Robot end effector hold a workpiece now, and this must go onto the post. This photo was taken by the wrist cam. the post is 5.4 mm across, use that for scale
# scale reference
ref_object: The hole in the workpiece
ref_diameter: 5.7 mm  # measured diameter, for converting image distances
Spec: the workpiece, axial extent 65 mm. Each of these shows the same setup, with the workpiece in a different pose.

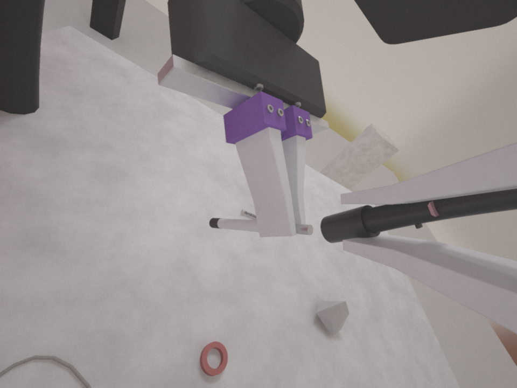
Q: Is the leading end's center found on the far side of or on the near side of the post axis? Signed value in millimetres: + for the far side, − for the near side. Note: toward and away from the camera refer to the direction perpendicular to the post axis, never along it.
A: -1.4

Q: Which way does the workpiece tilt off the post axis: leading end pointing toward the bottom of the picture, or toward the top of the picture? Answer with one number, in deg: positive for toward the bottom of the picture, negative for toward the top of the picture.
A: 12

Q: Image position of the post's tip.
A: (310, 230)

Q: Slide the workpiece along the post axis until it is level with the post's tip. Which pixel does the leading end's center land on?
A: (309, 228)

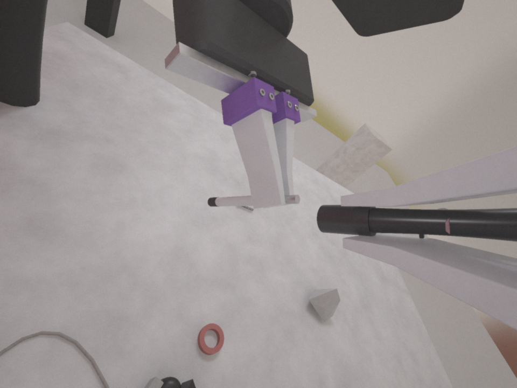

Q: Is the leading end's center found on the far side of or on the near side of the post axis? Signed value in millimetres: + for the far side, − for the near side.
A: -15.5

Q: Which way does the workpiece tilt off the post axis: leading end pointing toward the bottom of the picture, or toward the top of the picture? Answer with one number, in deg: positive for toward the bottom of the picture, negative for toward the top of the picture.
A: 0

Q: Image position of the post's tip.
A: (297, 199)

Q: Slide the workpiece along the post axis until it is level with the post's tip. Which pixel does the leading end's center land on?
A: (281, 217)

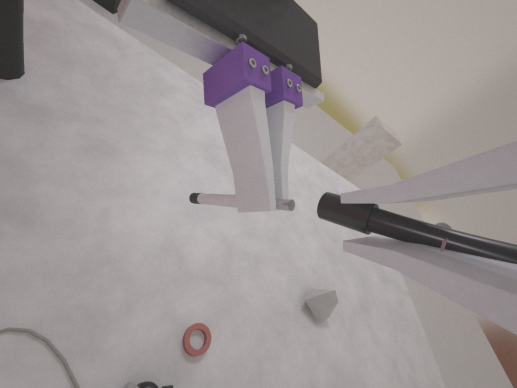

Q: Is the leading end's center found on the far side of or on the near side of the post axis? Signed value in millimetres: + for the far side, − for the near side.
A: 11.2

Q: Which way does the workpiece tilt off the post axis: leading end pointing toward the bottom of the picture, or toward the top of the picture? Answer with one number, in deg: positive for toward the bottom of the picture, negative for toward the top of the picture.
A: -12

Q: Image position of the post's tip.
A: (291, 205)

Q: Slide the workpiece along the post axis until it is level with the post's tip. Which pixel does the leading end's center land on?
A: (305, 204)
